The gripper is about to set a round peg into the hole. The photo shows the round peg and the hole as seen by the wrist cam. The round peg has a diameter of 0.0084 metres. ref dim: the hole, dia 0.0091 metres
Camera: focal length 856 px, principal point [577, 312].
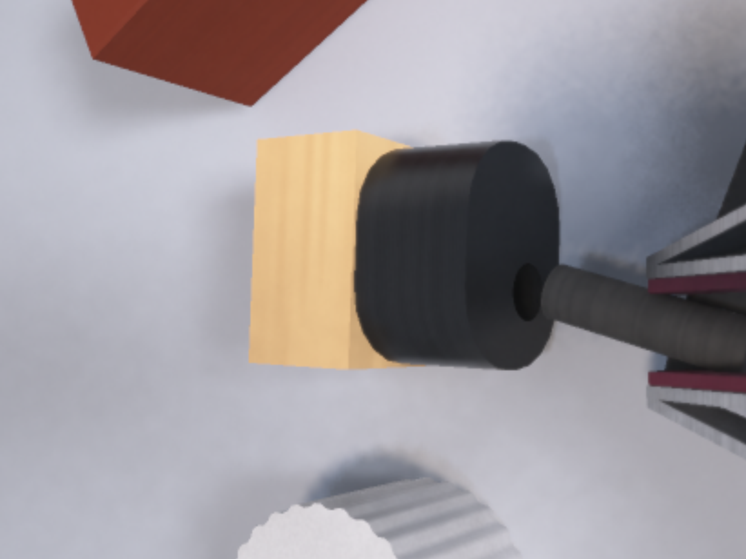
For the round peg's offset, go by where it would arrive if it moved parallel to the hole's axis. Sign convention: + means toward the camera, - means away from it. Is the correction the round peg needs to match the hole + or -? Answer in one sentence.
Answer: The correction is -.
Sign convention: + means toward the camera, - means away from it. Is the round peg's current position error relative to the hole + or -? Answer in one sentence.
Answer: The error is +.
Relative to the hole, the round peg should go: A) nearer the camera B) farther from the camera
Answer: B
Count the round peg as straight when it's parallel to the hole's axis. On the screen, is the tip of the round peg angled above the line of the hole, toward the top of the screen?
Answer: Yes
